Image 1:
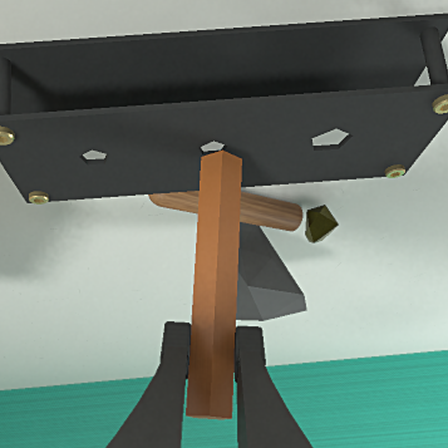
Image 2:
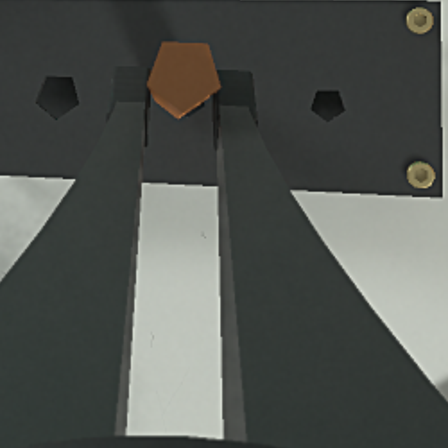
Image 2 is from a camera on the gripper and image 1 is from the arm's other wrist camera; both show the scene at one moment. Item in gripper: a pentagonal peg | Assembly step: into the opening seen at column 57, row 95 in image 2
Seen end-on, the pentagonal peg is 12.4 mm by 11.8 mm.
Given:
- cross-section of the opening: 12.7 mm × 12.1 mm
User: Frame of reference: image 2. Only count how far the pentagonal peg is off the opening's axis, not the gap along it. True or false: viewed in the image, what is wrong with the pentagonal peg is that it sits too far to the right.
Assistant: True

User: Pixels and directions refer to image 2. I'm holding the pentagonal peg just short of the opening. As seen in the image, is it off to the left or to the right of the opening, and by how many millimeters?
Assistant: To the right, 34.2 mm

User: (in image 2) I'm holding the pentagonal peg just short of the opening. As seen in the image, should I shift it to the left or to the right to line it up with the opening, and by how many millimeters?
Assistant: To the left, 34.2 mm

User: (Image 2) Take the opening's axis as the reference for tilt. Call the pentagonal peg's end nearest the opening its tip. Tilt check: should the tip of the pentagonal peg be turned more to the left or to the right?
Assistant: right

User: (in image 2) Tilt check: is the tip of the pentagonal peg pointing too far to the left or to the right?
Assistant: left
